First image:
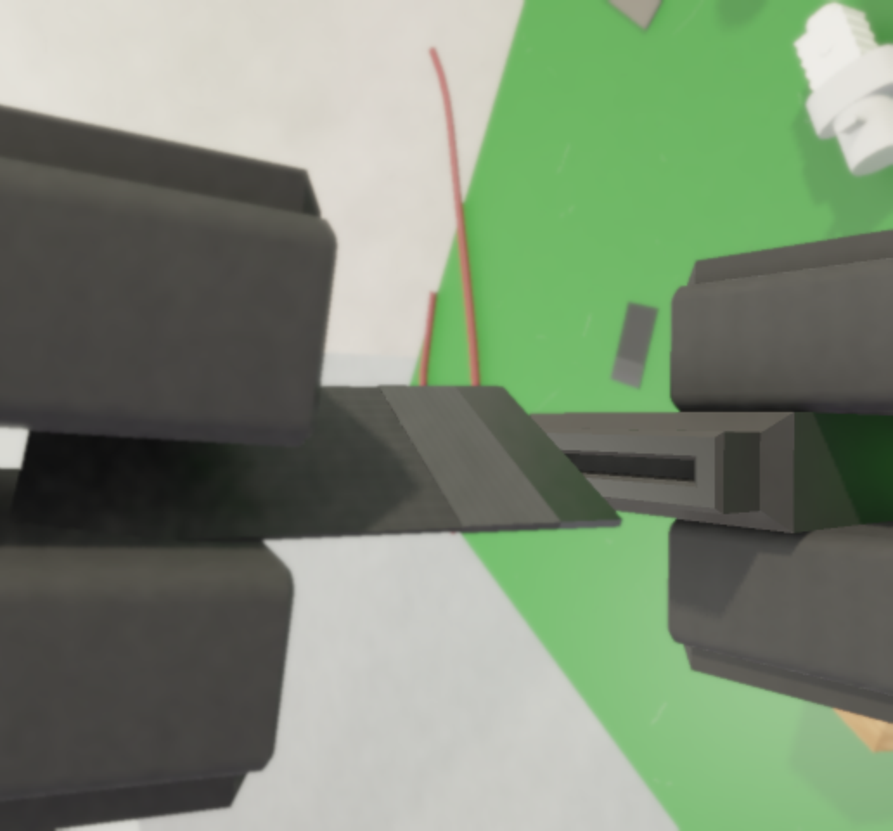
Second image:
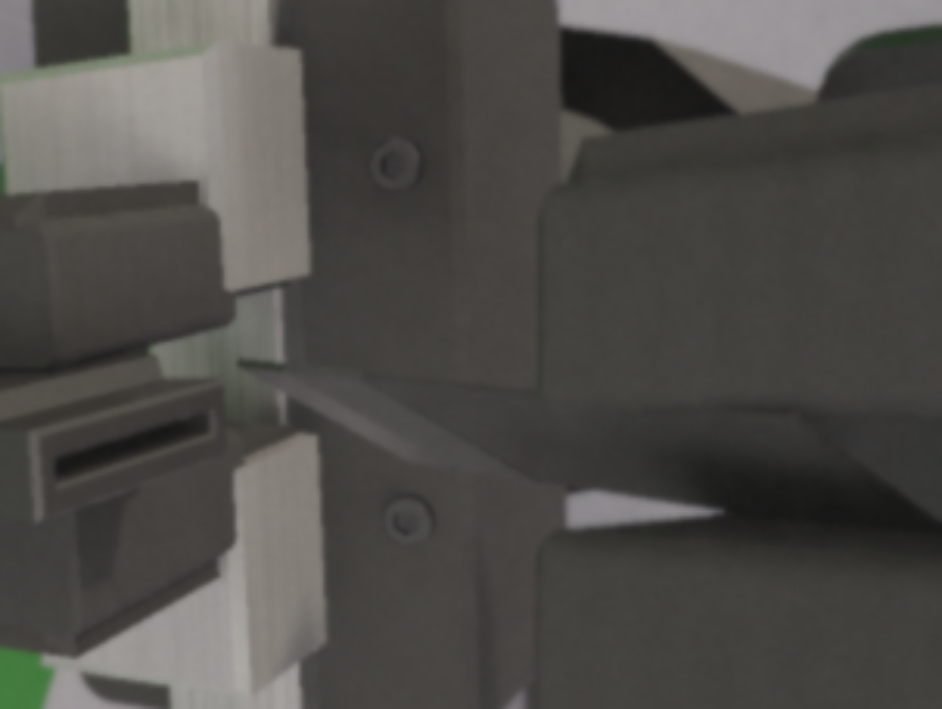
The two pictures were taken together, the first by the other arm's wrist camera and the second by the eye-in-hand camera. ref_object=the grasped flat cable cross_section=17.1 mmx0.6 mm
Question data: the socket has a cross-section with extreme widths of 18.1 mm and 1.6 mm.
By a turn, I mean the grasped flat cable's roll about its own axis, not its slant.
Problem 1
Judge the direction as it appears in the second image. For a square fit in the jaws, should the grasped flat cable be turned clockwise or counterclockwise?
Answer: Counterclockwise

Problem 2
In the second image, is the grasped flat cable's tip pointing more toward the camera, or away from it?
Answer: Away

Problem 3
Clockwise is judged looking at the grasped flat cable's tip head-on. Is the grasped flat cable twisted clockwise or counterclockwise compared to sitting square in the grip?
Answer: Counterclockwise
